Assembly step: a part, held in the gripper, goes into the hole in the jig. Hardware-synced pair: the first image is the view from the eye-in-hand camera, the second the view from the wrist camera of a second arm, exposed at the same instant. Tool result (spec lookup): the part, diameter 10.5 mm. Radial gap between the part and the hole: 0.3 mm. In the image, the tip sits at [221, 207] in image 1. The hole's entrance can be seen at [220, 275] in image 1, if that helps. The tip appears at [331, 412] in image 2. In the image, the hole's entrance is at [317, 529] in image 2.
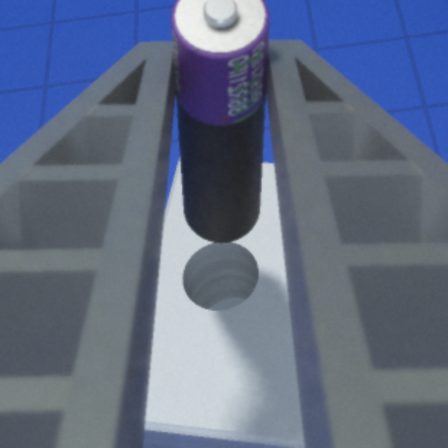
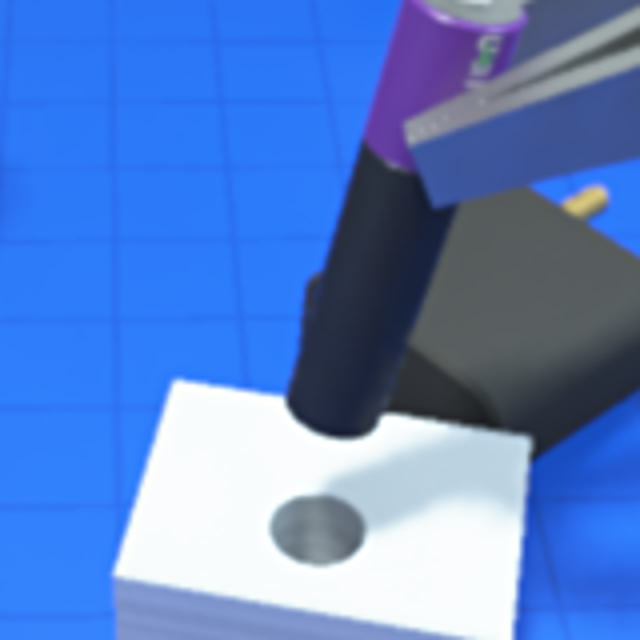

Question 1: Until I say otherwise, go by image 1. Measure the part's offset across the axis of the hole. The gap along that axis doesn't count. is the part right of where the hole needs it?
yes
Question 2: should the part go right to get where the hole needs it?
no
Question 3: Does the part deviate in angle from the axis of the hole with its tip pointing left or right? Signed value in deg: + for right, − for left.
-5
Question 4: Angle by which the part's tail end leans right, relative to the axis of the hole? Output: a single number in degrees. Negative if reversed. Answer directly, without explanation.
5
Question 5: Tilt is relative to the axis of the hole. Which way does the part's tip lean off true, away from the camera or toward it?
Away
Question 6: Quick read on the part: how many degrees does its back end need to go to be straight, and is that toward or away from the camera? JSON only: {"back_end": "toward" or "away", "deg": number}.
{"back_end": "away", "deg": 11}
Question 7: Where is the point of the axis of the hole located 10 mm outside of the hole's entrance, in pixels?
[211, 234]
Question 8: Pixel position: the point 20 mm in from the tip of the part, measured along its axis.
[221, 131]
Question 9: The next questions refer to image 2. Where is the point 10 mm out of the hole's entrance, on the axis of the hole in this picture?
[326, 467]
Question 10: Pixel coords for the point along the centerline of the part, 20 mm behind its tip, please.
[385, 246]
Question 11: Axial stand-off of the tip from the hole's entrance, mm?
16.0 mm
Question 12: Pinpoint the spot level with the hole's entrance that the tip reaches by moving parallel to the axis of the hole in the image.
[317, 514]
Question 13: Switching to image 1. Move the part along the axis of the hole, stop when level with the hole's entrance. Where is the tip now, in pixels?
[236, 274]
